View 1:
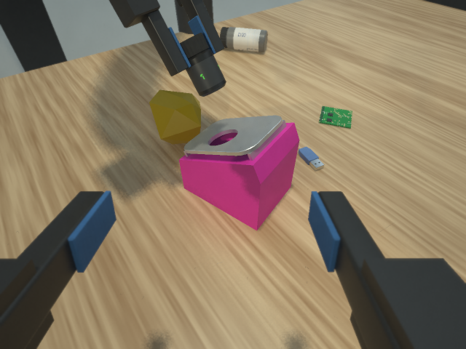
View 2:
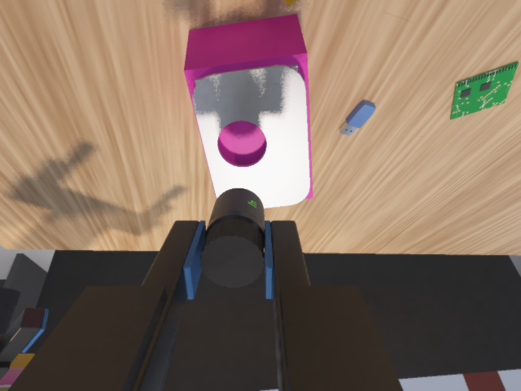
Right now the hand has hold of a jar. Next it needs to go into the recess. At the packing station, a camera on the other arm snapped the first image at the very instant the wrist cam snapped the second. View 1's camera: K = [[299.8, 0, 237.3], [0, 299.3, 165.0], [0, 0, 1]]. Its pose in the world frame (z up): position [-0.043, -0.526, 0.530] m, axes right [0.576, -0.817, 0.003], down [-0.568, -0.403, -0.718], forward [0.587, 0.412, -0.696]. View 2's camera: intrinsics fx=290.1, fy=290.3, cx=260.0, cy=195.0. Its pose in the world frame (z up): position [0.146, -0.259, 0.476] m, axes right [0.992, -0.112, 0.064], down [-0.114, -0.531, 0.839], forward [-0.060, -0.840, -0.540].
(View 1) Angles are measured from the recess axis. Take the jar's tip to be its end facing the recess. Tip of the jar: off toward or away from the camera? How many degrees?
Toward, 6°
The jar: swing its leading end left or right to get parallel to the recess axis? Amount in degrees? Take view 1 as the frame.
Left, 4°
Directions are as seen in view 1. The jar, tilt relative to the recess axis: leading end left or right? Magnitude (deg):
Right, 4°
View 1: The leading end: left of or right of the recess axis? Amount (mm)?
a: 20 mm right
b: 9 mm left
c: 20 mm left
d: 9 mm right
d
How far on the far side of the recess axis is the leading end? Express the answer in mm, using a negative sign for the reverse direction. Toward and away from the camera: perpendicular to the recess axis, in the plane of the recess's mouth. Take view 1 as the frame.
-13
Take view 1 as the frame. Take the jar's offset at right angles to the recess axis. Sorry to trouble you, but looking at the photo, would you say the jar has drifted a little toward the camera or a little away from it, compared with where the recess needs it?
toward
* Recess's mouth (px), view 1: x=222, y=137
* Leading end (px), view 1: x=213, y=90
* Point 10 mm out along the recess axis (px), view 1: x=218, y=127
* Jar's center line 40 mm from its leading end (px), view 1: x=190, y=43
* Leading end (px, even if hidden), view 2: x=239, y=208
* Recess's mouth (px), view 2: x=242, y=145
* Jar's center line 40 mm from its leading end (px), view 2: x=232, y=257
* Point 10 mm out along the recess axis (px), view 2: x=241, y=151
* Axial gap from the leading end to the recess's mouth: 46 mm
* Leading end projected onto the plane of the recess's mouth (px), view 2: x=242, y=167
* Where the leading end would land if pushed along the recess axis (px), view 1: x=233, y=138
